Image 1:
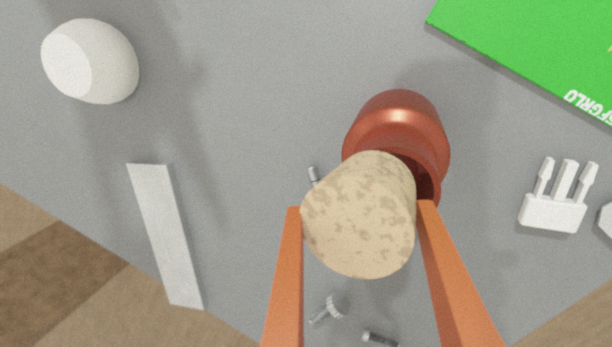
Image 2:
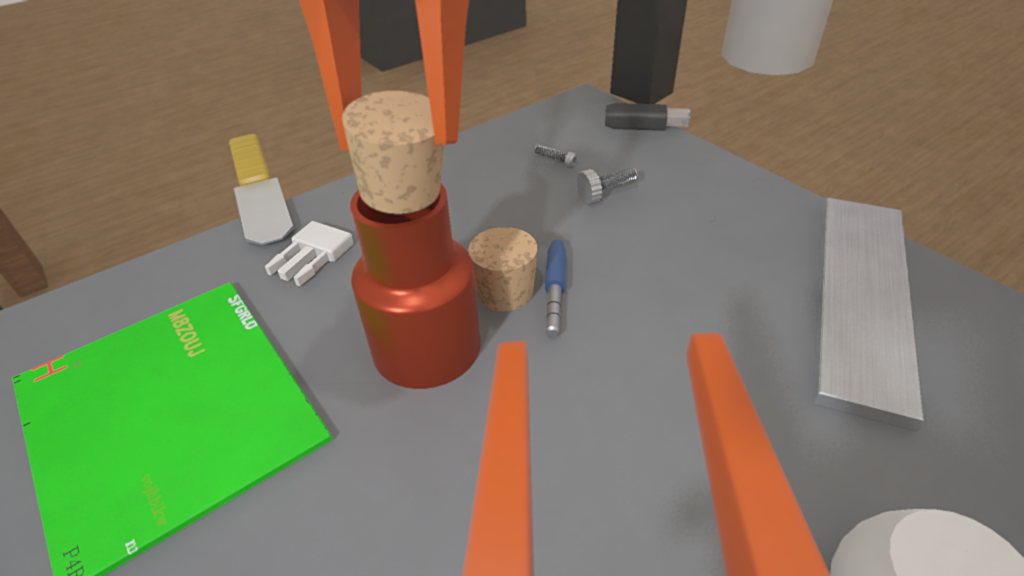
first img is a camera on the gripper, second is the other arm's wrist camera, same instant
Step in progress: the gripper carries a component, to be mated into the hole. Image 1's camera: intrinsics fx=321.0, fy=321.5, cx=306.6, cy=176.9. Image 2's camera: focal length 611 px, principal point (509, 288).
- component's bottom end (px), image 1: (373, 188)
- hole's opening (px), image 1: (390, 191)
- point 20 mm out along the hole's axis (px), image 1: (387, 219)
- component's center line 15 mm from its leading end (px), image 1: (363, 208)
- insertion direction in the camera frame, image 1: [0.27, -0.40, 0.87]
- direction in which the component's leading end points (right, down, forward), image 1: [0.38, -0.38, 0.84]
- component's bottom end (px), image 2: (399, 187)
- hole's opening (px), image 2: (398, 198)
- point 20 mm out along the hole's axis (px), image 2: (389, 150)
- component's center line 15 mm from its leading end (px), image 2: (397, 151)
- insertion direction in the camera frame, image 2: [0.03, 0.73, 0.68]
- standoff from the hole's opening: 9 mm
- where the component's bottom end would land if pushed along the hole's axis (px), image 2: (404, 210)
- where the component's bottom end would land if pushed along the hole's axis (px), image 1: (376, 177)

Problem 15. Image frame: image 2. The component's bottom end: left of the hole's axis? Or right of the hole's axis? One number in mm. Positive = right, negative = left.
1

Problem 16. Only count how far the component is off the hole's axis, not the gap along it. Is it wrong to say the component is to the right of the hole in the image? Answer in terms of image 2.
No

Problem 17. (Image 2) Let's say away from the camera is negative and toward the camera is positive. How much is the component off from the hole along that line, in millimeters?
+8 mm

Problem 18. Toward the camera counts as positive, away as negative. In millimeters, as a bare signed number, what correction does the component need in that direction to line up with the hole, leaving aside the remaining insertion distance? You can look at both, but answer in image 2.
-8

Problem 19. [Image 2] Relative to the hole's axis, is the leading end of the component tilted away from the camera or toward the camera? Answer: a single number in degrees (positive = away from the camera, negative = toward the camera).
4.7

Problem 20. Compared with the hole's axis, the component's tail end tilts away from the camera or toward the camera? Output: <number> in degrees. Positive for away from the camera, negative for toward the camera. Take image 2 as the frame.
-4.7

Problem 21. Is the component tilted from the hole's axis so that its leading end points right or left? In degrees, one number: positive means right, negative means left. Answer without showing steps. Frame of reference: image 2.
-5.0

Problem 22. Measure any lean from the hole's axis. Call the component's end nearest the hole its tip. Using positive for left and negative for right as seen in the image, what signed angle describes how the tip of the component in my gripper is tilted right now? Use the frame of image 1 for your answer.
-6.8°
